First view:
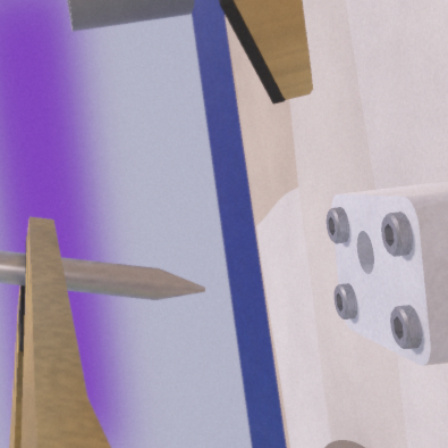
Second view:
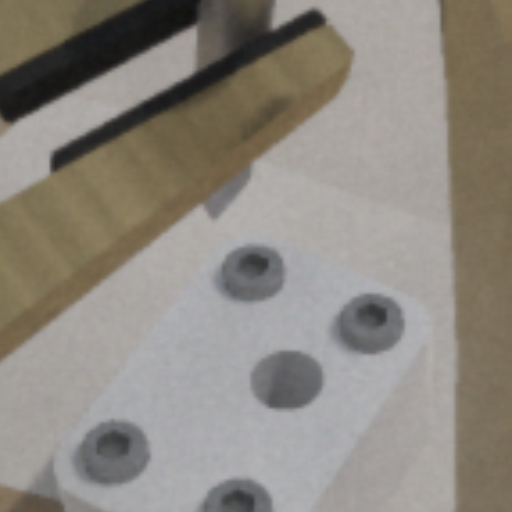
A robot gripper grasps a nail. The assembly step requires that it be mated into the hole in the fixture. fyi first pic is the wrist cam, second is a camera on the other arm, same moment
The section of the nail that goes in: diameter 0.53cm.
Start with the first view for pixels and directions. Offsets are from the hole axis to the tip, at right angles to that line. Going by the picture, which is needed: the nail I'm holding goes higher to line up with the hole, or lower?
higher

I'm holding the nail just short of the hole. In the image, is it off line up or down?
down

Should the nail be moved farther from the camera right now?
Yes

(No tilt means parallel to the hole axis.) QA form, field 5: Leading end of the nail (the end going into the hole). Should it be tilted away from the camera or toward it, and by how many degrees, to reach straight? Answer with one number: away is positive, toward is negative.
-7.9°

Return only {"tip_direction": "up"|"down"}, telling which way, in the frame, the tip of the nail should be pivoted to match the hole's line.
{"tip_direction": "up"}
